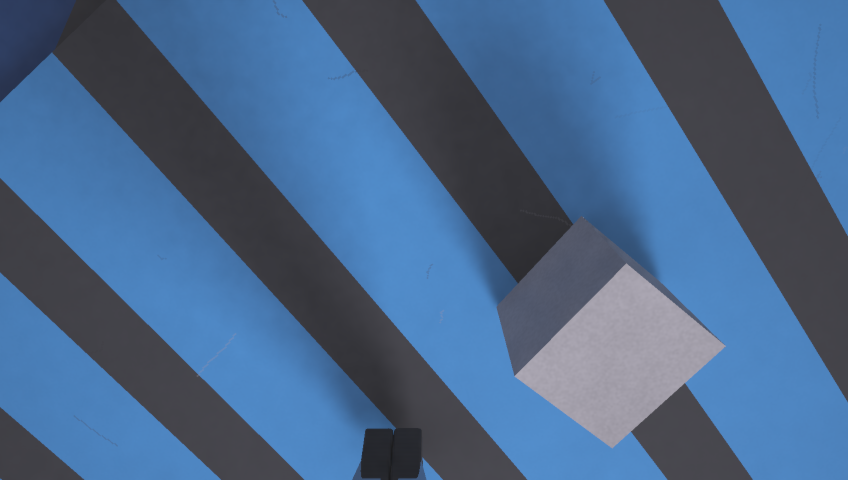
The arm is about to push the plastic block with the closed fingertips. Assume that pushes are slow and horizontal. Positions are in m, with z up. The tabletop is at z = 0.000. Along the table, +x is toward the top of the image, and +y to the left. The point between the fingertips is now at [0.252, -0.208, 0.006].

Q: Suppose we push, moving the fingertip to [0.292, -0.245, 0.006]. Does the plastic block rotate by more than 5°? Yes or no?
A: Yes

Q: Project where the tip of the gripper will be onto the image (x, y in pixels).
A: [551, 305]

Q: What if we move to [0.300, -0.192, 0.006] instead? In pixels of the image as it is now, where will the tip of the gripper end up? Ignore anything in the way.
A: [319, 269]
